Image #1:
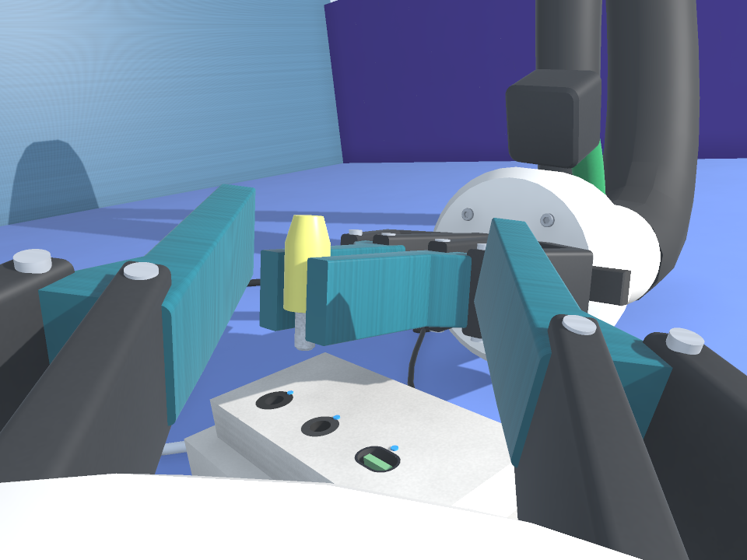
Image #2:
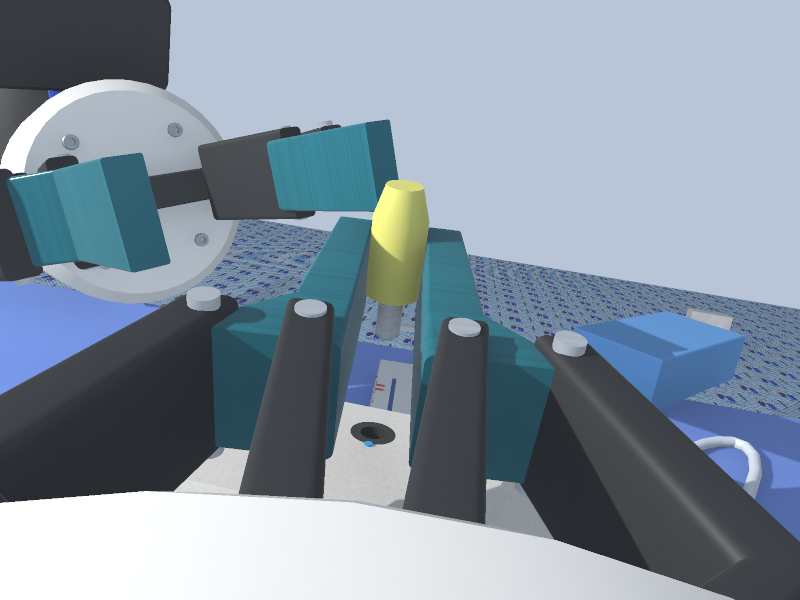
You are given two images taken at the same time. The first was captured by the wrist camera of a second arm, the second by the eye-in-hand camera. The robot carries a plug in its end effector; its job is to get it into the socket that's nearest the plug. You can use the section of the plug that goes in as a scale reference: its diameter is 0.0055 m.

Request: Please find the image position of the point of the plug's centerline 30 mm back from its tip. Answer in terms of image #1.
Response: (308, 236)
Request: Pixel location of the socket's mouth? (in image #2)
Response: (373, 432)
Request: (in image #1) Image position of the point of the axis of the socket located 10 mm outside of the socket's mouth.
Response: (315, 393)
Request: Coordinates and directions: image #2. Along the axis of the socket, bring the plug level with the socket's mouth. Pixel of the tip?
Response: (372, 430)
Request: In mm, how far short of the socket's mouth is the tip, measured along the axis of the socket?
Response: 23.8 mm
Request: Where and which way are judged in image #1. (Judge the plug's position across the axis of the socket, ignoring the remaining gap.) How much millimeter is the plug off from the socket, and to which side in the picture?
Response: 1.0 mm to the left
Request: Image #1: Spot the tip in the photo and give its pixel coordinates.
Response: (304, 348)
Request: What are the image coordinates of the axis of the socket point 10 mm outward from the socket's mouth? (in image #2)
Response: (378, 394)
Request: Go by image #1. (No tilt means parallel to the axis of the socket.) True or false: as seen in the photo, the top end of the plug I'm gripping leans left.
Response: False
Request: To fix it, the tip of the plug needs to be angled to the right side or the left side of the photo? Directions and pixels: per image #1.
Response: It needs to be angled to the right side.
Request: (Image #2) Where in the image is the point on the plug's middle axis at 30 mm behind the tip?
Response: (402, 210)
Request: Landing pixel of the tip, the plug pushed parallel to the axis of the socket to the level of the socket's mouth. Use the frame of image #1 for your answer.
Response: (316, 428)
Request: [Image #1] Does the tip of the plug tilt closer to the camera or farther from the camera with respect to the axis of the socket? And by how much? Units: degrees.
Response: Closer, 6°
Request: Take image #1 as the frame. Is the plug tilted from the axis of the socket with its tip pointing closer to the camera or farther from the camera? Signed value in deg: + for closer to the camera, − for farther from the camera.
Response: 6
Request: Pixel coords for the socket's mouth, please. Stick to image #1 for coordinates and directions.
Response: (320, 426)
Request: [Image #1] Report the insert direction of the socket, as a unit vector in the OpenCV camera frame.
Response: [0.11, 0.96, 0.28]
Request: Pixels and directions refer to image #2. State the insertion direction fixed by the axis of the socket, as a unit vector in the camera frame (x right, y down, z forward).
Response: [-0.14, 0.95, 0.26]
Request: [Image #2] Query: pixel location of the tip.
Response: (386, 336)
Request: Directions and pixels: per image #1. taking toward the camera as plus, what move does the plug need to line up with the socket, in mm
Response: -0.9 mm
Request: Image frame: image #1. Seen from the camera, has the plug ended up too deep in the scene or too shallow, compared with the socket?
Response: Too shallow
